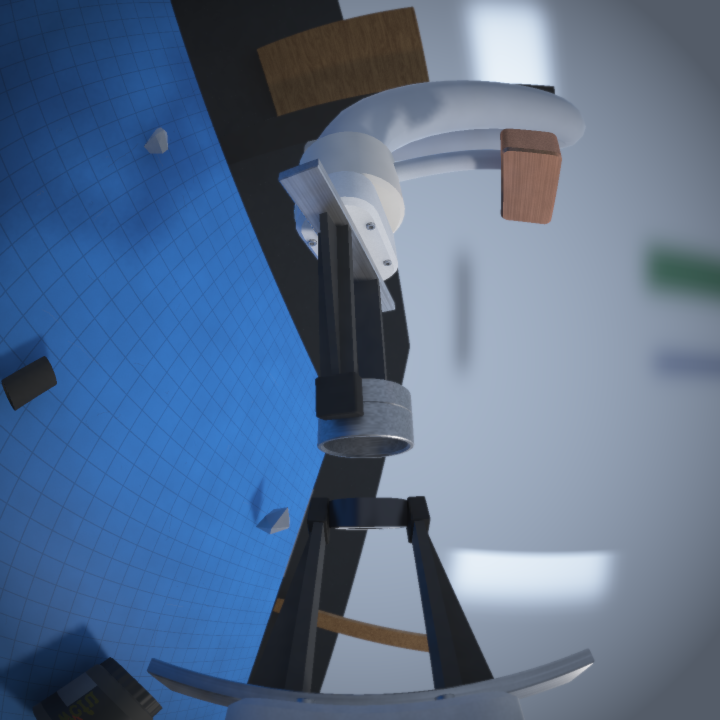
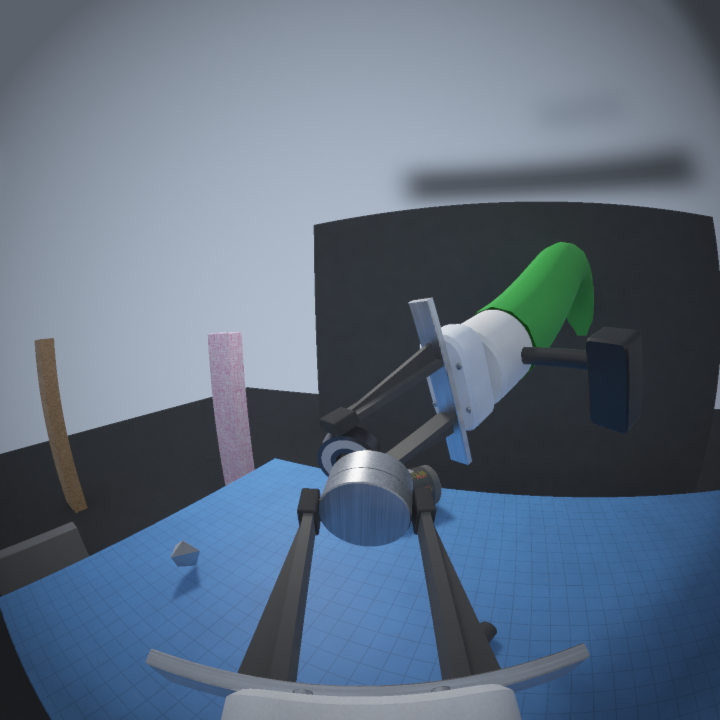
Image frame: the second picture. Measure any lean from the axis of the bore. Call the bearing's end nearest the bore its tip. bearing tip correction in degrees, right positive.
2

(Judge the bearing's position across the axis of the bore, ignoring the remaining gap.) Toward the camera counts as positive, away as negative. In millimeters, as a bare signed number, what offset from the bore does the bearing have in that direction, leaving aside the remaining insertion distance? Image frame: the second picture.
-7.4

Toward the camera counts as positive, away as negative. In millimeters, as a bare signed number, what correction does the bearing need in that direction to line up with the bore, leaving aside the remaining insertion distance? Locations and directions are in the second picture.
7.4

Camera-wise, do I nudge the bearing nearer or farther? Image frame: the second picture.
nearer

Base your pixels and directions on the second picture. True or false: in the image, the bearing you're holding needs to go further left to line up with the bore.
False
